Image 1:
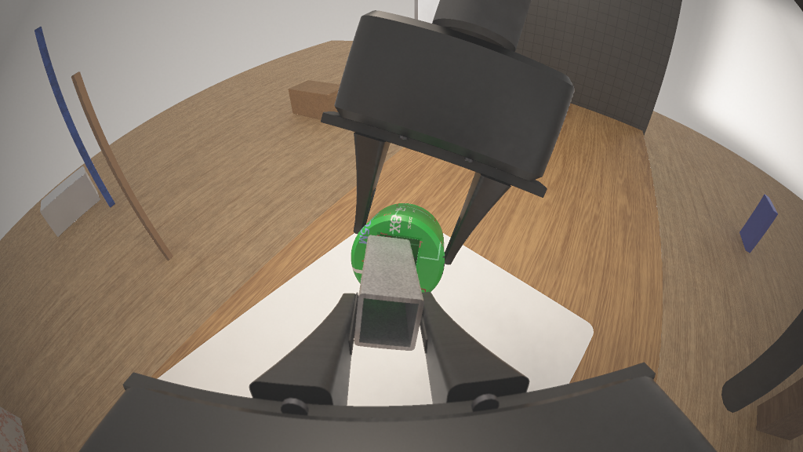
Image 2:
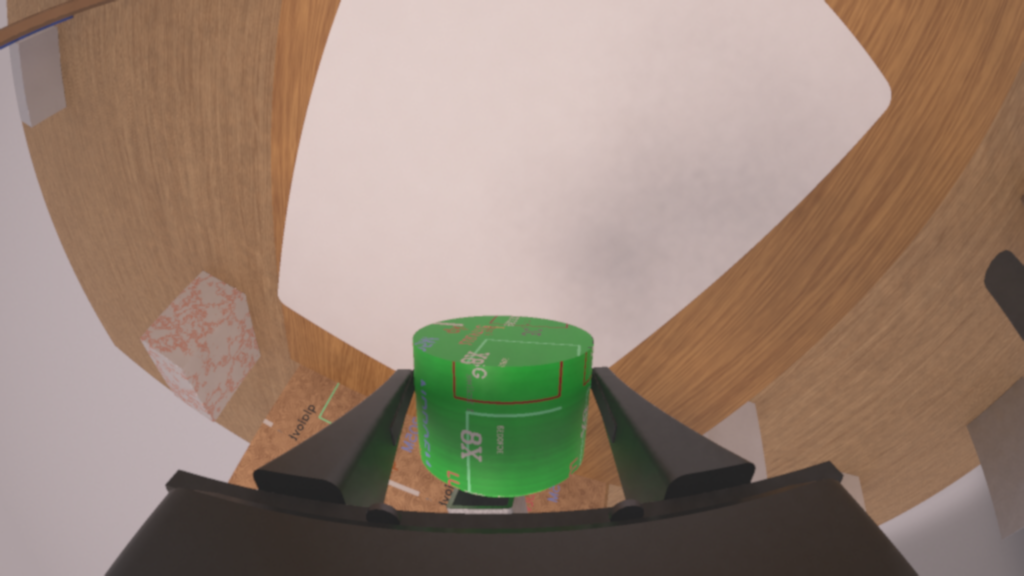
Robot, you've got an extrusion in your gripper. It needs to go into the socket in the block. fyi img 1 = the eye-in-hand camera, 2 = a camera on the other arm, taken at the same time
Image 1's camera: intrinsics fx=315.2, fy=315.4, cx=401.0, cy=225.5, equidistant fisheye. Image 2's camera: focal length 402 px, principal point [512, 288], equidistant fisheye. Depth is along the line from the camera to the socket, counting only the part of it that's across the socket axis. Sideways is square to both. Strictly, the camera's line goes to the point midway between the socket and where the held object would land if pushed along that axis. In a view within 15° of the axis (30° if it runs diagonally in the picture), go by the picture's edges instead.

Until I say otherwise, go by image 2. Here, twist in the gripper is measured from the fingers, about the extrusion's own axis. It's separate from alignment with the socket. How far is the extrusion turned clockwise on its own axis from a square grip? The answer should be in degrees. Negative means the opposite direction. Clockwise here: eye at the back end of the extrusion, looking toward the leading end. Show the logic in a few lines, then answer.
Across its leading end, its midline runs from [454, 488] to [516, 488]
Square in the fingers, that would run from [455, 486] to [515, 491]
So it's rolled about 8° clockwise
So: 8

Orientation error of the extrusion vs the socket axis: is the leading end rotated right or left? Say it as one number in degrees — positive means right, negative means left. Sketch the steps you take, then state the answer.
Leading end at [484, 488]
10 mm back along its center line: [490, 512]
If it were straight, that would be at [485, 512]
The difference has a component of 5.4 px right
At about 3.14 px/mm, that's 5.4 / 3.14 = 1.7 mm
Its back end leans asin(1.7 / 10) = 10° that way, so its leading end points left
So: -10

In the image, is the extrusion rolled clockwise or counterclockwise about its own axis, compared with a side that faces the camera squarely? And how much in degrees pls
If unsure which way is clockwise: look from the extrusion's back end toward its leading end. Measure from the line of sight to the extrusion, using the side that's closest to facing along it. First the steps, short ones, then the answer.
Across its leading end, its midline runs from [454, 488] to [516, 488]
Square to the camera, that would run from [452, 495] to [516, 481]
So it's rolled about 19° counterclockwise
So: Counterclockwise, 19°
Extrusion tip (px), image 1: [386, 257]
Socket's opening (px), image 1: [397, 256]
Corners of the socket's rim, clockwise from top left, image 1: [379, 234], [419, 240], [414, 277], [375, 271]
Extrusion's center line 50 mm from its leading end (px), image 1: [387, 312]
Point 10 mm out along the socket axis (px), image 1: [394, 263]
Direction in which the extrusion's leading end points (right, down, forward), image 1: [-0.05, -0.27, 0.96]
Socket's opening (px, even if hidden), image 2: [499, 458]
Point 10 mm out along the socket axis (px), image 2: [499, 484]
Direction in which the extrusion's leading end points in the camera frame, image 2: [-0.15, -0.98, -0.15]
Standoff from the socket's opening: 10.5 mm
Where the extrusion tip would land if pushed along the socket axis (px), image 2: [484, 461]
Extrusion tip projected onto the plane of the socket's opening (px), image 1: [389, 250]

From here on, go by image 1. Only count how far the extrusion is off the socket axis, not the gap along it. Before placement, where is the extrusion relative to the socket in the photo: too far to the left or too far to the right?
It's too far to the left.
